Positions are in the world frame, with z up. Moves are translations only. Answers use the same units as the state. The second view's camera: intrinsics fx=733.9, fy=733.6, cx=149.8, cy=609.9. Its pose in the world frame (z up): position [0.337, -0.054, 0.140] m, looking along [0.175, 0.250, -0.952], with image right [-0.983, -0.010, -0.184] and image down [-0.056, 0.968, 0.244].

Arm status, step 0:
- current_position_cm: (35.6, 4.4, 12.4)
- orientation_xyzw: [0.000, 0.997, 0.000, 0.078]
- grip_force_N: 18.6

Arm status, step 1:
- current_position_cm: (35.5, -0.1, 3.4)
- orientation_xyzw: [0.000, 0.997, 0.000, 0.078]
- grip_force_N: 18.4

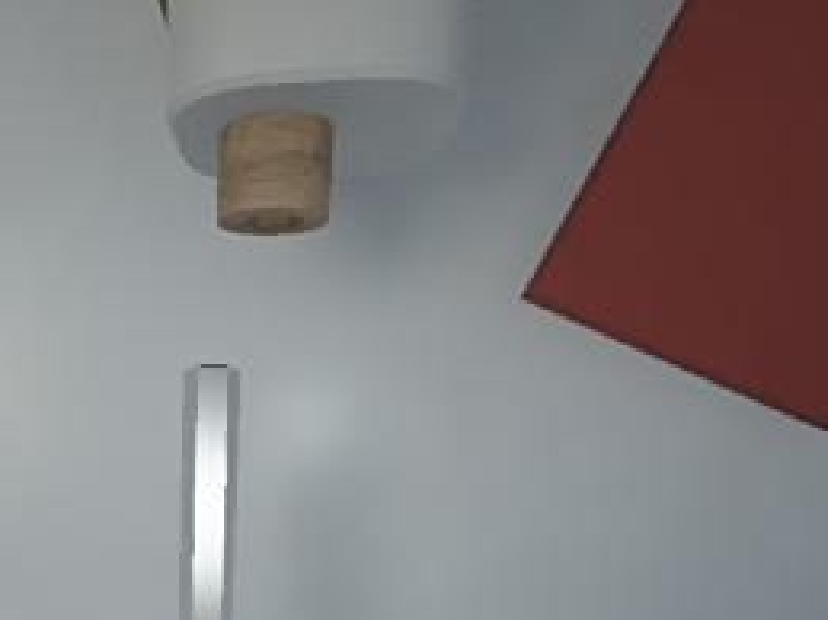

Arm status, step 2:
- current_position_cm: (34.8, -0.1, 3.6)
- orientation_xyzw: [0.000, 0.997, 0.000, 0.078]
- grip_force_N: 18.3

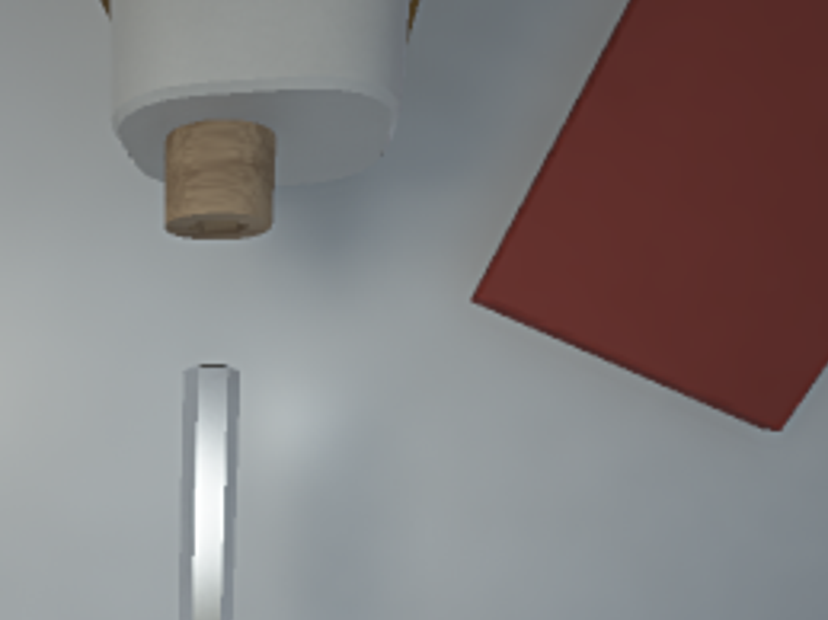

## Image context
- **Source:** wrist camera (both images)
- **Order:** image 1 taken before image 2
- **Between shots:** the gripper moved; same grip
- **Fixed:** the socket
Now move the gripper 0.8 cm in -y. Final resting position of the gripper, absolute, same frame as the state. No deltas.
(34.8, -0.9, 3.6)
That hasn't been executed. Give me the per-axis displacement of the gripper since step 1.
(-0.7, 0.0, 0.2)
